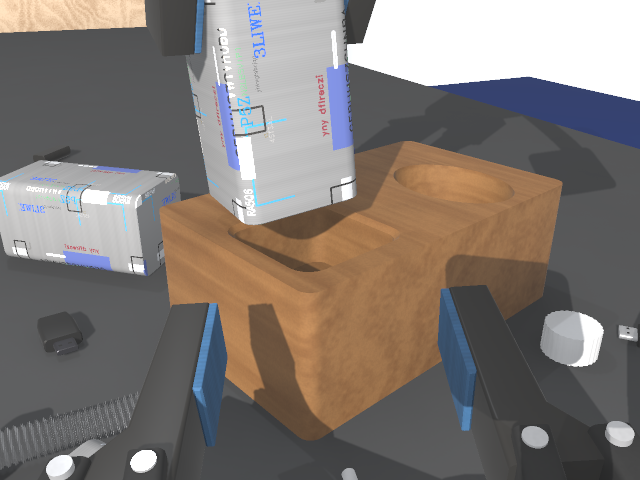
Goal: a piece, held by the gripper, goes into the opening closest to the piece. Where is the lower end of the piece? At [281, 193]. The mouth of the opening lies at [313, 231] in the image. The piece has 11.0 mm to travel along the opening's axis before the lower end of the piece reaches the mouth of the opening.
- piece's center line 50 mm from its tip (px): [263, 50]
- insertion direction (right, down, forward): [0.00, 0.91, 0.42]
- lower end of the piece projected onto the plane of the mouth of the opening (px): [282, 222]

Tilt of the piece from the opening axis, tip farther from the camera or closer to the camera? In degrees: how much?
0°

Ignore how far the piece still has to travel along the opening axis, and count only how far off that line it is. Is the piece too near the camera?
No

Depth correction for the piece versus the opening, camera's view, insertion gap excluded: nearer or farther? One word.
nearer

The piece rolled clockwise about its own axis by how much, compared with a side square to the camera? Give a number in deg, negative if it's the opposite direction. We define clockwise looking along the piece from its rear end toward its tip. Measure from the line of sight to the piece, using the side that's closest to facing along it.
-22

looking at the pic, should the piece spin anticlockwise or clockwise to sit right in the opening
anticlockwise

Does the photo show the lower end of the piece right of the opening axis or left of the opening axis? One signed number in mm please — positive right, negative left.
-11.3
